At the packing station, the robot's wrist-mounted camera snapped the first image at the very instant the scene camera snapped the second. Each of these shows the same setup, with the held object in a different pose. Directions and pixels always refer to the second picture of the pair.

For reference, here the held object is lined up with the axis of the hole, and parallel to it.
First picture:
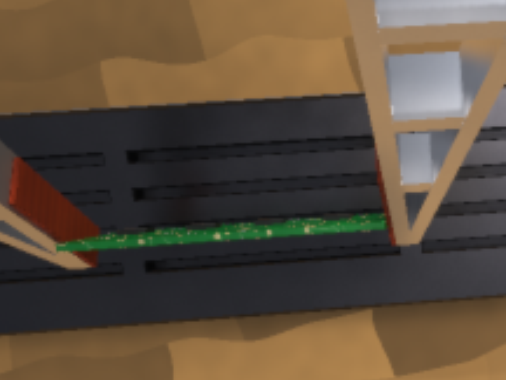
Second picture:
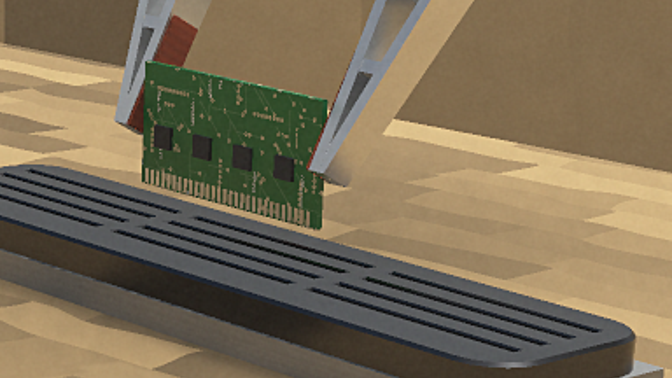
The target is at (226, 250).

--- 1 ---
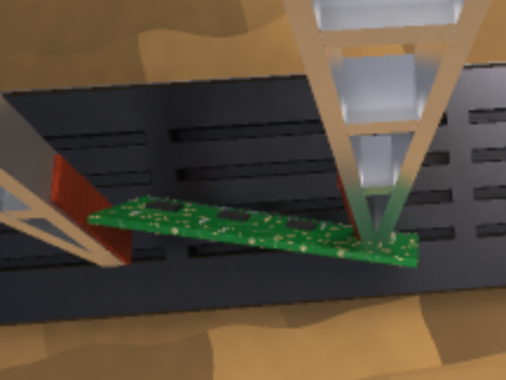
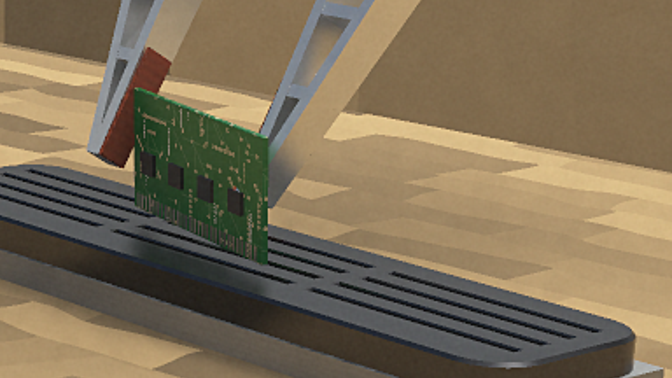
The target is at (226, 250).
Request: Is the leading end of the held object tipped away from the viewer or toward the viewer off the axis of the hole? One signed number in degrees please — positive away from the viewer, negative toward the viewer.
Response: 2

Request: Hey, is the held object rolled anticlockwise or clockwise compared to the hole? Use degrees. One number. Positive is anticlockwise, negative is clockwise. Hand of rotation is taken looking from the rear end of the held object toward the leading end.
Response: -12

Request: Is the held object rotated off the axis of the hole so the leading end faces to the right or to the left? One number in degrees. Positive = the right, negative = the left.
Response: 2
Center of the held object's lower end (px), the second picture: (198, 234)
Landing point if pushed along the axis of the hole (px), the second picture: (197, 245)
